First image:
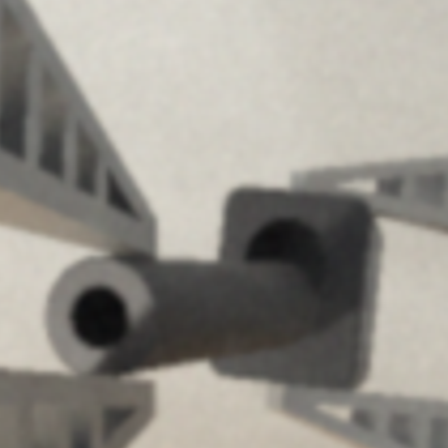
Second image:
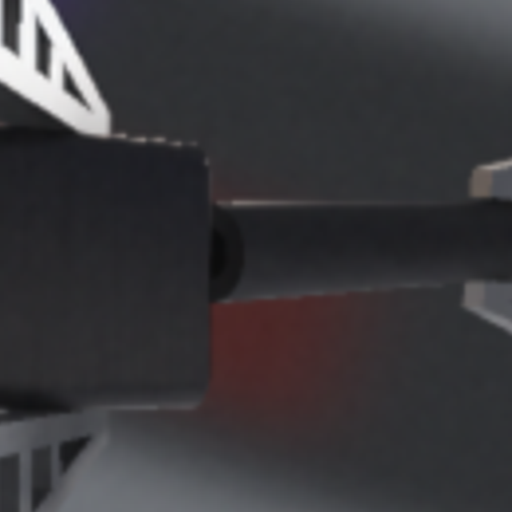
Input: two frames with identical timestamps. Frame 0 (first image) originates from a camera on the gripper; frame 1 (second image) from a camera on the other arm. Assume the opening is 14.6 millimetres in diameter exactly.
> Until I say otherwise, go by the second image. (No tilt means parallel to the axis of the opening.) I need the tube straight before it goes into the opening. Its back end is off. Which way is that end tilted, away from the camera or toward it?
Away from the camera.
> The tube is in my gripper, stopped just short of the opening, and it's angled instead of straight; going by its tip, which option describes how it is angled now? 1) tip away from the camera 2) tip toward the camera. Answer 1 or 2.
2
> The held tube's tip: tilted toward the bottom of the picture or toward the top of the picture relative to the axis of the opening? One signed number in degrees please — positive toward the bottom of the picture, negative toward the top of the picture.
5
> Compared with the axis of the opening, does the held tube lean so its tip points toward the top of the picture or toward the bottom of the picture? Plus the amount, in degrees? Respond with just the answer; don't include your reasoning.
Down, 5°
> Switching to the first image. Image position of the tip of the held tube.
(277, 305)
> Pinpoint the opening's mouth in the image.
(286, 260)
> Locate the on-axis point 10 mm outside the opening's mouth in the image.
(279, 254)
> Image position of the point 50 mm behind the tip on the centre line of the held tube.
(172, 312)
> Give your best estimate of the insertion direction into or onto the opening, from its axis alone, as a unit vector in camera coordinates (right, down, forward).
[0.16, -0.02, 0.99]
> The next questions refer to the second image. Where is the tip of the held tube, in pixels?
(208, 252)
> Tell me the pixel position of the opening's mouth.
(153, 312)
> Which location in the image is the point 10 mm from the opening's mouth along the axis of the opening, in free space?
(215, 313)
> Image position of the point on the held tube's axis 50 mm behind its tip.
(433, 242)
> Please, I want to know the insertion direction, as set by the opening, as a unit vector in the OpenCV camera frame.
[-0.84, 0.00, -0.55]
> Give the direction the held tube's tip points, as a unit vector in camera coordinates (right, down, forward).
[-0.75, 0.09, -0.65]
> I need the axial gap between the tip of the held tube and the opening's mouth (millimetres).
9 mm
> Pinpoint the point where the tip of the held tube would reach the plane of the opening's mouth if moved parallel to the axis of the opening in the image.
(155, 250)
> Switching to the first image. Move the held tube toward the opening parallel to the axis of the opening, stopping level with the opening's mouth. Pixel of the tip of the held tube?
(283, 308)
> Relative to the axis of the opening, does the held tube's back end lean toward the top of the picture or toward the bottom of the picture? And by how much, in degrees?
Down, 4°
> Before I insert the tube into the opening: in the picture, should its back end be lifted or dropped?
Lifted
